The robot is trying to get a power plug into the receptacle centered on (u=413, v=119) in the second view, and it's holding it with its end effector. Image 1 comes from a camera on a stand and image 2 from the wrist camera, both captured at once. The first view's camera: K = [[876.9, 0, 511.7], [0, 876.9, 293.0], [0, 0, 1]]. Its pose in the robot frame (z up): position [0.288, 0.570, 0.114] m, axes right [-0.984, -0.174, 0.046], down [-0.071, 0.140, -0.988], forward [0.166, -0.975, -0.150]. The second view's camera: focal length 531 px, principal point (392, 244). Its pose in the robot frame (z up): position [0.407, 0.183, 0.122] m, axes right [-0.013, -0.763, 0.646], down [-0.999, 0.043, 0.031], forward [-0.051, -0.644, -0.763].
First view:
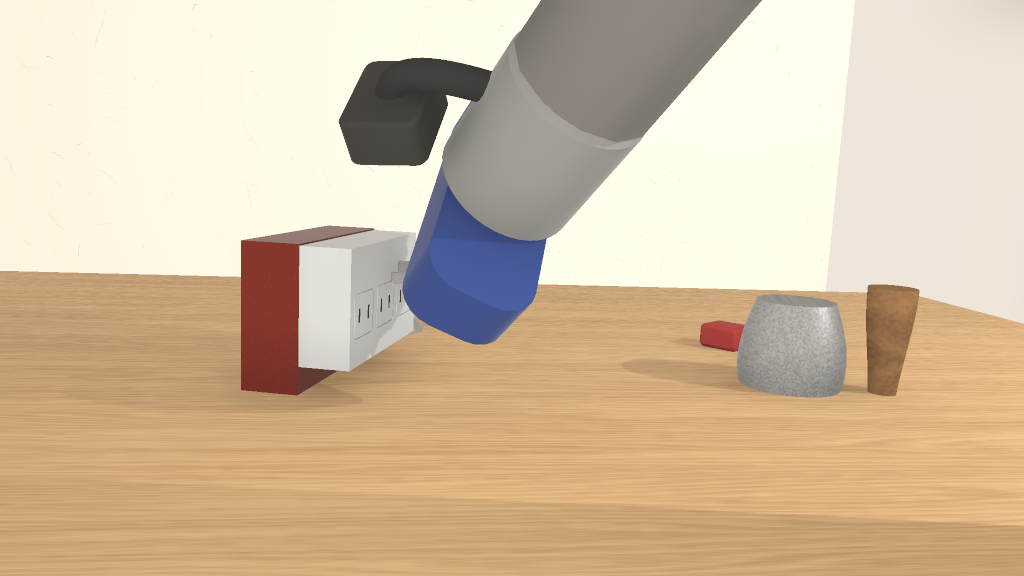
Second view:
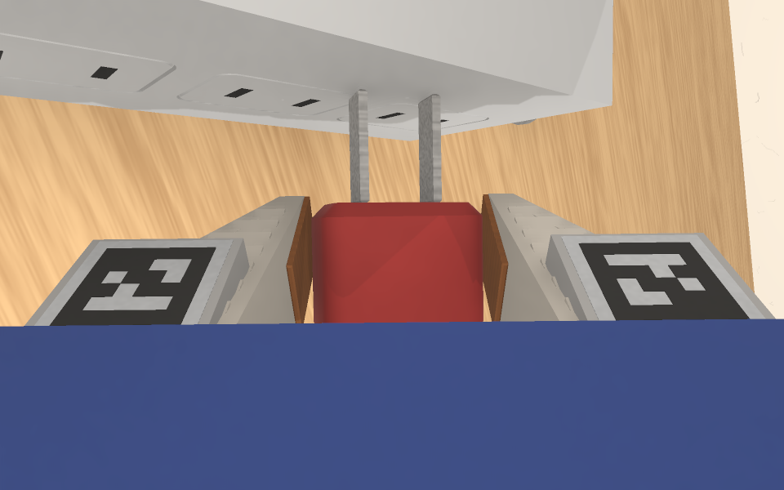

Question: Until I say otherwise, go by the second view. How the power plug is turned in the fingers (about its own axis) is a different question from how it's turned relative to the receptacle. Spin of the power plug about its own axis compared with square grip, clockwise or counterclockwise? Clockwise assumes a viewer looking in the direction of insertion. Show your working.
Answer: Across its tip, its midline runs from (353, 93) to (432, 98)
Square in the fingers, that would run from (352, 96) to (436, 94)
So it's rolled about 19° clockwise
Answer: clockwise
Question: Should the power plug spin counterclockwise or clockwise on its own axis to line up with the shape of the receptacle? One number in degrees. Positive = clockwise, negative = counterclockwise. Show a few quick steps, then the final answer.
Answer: Across its tip, its midline runs from (353, 93) to (432, 98)
Matched to the receptacle, that would run from (360, 89) to (424, 101)
So it's rolled about 22° counterclockwise
Answer: 22
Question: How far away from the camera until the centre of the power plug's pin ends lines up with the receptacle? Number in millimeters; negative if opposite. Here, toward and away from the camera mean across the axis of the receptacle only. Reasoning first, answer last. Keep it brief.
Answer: The second view: tip at (394, 95), receptacle at (413, 119)
The first view: tip at (395, 271), receptacle at (403, 294)
Let g be the gap along the axis, d the offset away from the second view's camera, and s the offset to the right in the second view
s ≈ -3.6 mm
In the second view it looks -3.9 mm out along the axis: 0.98 g + 0.18 d = -3.9
In the first view it looks -11.6 mm across the axis (down is positive): 0.63 d - 0.78 s = -11.6
Solving: g = 0.2 mm, d = -22.9 mm
Answer: 22.9
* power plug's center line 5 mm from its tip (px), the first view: (404, 272)
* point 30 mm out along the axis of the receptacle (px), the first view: (456, 298)
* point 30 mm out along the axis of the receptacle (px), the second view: (414, 260)
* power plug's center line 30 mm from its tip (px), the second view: (397, 273)
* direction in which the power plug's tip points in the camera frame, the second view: [-0.02, -1.00, -0.04]
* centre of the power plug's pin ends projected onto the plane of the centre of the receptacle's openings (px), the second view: (394, 94)
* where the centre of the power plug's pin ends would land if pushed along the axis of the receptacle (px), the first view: (394, 271)
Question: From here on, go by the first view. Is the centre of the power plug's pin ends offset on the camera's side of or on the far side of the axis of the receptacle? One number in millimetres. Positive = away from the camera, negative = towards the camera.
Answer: -19.9
